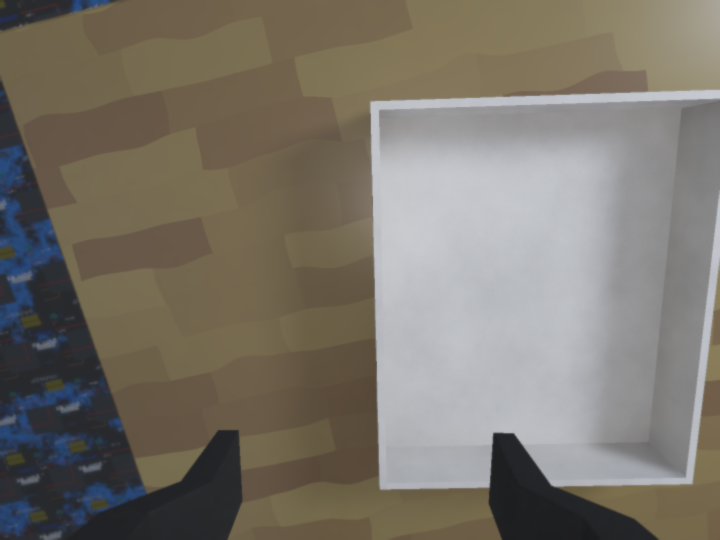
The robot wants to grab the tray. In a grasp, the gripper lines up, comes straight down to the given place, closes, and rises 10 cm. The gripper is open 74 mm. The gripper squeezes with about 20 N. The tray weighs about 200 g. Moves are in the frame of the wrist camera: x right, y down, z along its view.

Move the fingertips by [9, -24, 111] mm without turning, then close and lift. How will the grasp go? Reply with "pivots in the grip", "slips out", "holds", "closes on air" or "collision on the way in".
closes on air

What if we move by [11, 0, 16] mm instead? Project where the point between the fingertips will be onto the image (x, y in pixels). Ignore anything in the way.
[397, 447]

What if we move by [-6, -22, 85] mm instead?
[350, 347]
